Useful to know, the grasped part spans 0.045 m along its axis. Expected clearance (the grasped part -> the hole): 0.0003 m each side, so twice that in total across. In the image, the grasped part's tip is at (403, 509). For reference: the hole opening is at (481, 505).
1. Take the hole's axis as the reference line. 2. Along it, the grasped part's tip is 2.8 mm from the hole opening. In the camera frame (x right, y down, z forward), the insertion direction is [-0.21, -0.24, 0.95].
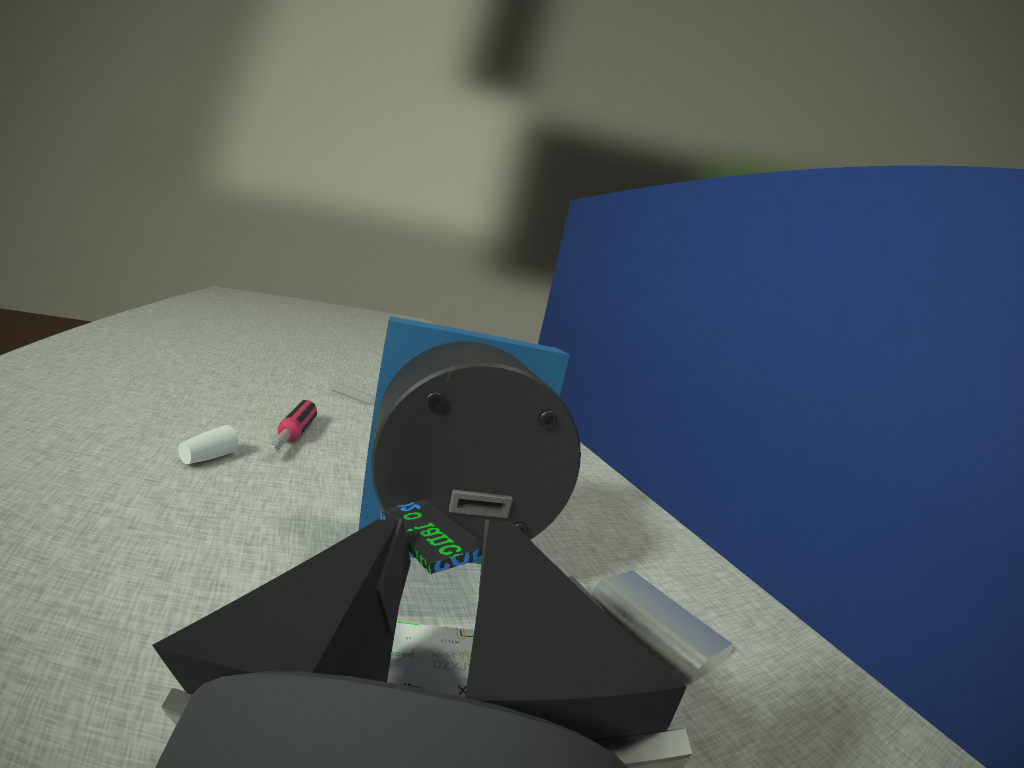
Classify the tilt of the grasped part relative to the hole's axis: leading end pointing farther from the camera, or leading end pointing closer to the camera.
Farther

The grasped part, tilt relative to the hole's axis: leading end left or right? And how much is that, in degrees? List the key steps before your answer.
Leading end at (403, 509)
30 mm back along its center line: (436, 540)
If it were straight, that would be at (404, 561)
The difference has a component of 35.6 px right
At about 3.64 px/mm, that's 35.6 / 3.64 = 9.8 mm
Its back end leans asin(9.8 / 30) = 19° that way, so its leading end points left
Answer: 19° left

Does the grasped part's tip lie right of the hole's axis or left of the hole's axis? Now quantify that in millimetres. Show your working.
Leading end at (403, 509), hole at (481, 505)
Gap along the axis ≈ 2.8 mm
Pushed straight in, it lands at (403, 505)
Its miss has a component of 77.0 px left
Scale that way ≈ 2.97 px/mm
Offset = 77.0 / 2.97 = 25.9 mm
Answer: 25.9 mm left

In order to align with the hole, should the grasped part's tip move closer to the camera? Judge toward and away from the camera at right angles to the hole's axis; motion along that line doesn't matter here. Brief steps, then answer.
Leading end at (403, 509), hole at (481, 505)
Gap along the axis ≈ 2.8 mm
Pushed straight in, it lands at (403, 505)
Its miss has a component of 13.3 px closer to the camera
Scale that way ≈ 2.59 px/mm
Offset = 13.3 / 2.59 = 5.1 mm
Answer: No

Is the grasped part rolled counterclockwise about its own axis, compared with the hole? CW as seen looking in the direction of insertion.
Yes

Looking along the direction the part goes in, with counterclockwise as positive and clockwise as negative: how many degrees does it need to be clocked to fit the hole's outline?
-15°
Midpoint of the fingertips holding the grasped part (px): (446, 541)
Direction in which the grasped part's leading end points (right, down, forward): [-0.50, -0.05, 0.86]
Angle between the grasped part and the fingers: 35°
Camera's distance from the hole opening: 16.4 cm
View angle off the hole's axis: 30°
